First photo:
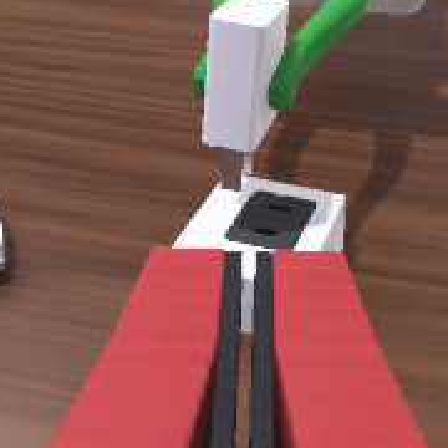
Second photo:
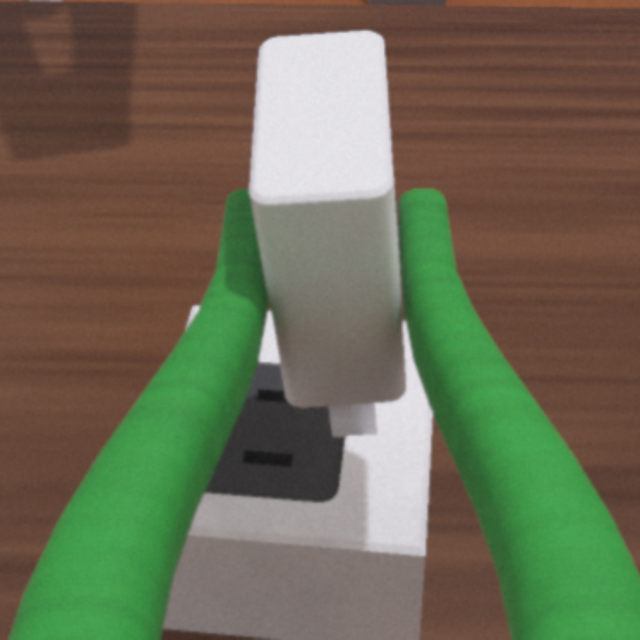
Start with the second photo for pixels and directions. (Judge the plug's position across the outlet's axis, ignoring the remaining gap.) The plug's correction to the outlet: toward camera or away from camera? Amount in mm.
Away from camera, 4.0 mm.
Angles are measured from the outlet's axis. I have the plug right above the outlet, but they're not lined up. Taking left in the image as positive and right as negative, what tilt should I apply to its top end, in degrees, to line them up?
-5.1°
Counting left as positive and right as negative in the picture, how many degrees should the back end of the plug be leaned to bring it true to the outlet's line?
-5.1°
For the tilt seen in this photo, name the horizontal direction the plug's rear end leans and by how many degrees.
Left, 5.1°
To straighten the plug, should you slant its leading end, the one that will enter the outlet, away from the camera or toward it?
toward
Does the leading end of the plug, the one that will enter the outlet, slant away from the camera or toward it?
away
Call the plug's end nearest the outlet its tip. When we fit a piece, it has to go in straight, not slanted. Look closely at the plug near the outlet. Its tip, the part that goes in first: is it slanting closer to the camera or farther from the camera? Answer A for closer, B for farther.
B
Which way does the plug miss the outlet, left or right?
right
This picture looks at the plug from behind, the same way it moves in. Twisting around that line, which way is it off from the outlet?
Counterclockwise.
